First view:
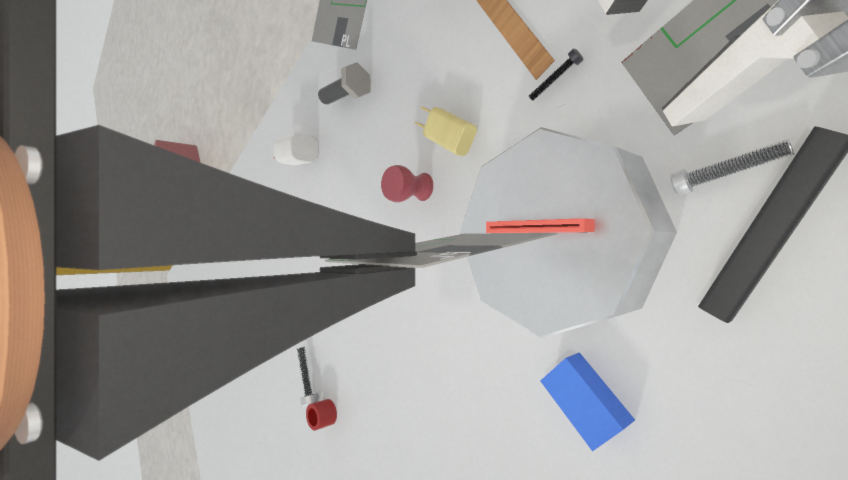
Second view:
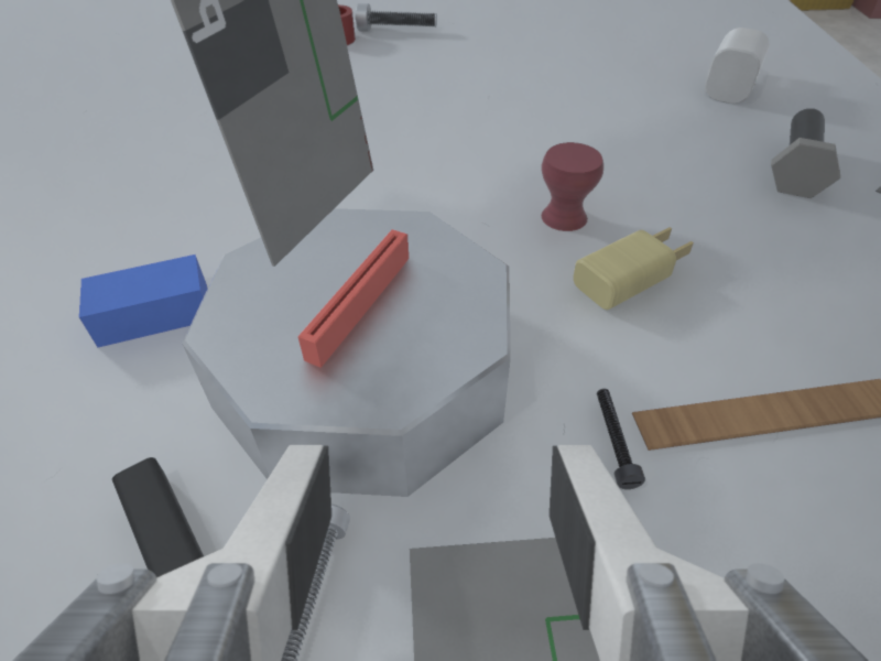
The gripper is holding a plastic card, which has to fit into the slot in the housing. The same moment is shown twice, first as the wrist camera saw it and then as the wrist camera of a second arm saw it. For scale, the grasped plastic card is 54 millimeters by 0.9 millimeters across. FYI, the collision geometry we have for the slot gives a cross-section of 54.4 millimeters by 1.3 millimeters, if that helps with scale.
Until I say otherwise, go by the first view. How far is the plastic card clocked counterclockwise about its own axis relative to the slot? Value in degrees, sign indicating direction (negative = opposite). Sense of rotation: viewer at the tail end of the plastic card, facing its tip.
0
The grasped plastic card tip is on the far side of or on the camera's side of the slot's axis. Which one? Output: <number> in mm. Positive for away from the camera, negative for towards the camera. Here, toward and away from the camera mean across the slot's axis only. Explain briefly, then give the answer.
The first view: tip at (506, 233), slot at (530, 226)
The second view: tip at (327, 214), slot at (357, 280)
Let g be the gap along the axis, d the offset away from the first view's camera, and s the offset downward in the first view
s ≈ 4.3 mm
In the first view it looks 11.0 mm out along the axis: 0.52 g + 0.86 d - 0.01 s = 11.0
In the second view it looks 20.8 mm out along the axis: 0.75 g + 0.52 d + 0.42 s = 20.8
Solving: g = 28.3 mm, d = -4.3 mm
So: -4.3
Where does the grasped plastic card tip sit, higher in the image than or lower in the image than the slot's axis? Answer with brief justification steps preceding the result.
Tip at (506, 233), slot at (530, 226)
Gap along the axis ≈ 28.3 mm
Pushed straight in, it lands at (537, 234)
Its miss has a component of 8.0 px down in the image
Scale that way ≈ 1.87 px/mm
Offset = 8.0 / 1.87 = 4.3 mm
So: Lower
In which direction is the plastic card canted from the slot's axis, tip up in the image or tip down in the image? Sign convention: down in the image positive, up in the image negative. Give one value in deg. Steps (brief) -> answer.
Tip at (506, 233)
50 mm back along its center line: (436, 248)
If it were straight, that would be at (436, 232)
The difference has a component of 16.1 px down in the image
At about 2.45 px/mm, that's 16.1 / 2.45 = 6.6 mm
Its tail end leans asin(6.6 / 50) = 8° that way, so its tip points up in the image
So: -8
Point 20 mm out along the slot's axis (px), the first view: (509, 225)
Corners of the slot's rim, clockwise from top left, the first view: (490, 225), (576, 223), (576, 226), (490, 228)
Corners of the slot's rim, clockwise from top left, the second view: (393, 235), (396, 236), (314, 332), (311, 330)
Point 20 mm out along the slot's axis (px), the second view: (350, 233)
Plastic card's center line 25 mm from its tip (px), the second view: (305, 137)
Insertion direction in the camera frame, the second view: [0.01, 0.69, 0.73]
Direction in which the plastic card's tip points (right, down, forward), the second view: [0.12, 0.73, 0.68]
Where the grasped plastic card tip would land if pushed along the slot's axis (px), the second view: (339, 283)
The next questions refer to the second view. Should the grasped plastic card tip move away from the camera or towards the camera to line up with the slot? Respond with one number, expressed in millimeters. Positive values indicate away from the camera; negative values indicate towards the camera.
0.4
